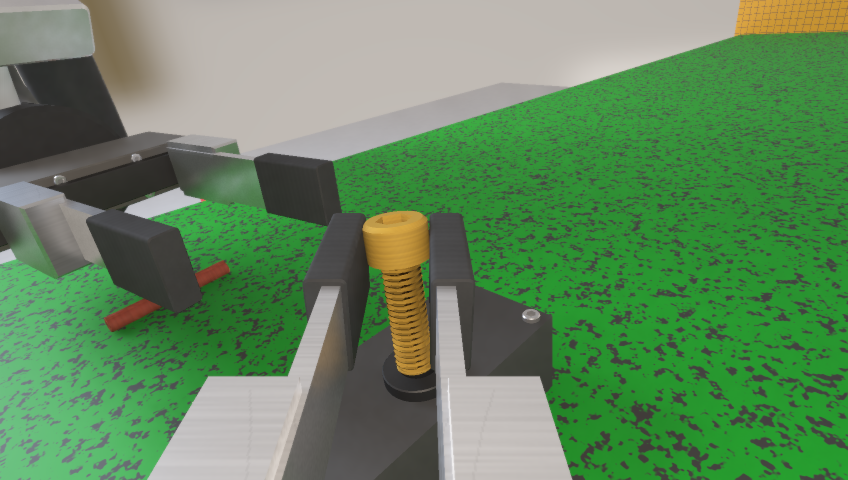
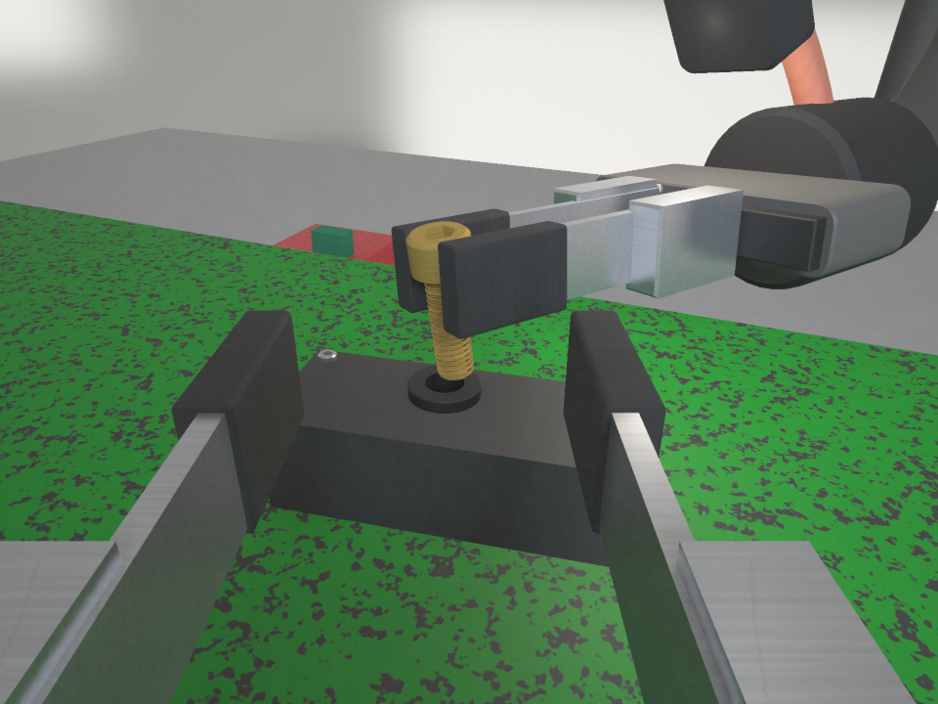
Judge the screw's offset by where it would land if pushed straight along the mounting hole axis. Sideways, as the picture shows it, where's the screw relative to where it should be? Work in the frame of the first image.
Too far left

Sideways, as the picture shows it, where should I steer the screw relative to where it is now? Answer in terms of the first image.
Further right

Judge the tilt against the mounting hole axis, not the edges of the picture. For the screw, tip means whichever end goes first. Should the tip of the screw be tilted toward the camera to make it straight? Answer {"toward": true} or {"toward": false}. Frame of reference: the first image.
{"toward": false}

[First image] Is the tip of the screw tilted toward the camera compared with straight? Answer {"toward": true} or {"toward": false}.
{"toward": true}

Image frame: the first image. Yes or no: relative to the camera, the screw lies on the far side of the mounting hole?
No

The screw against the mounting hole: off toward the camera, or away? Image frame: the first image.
toward the camera
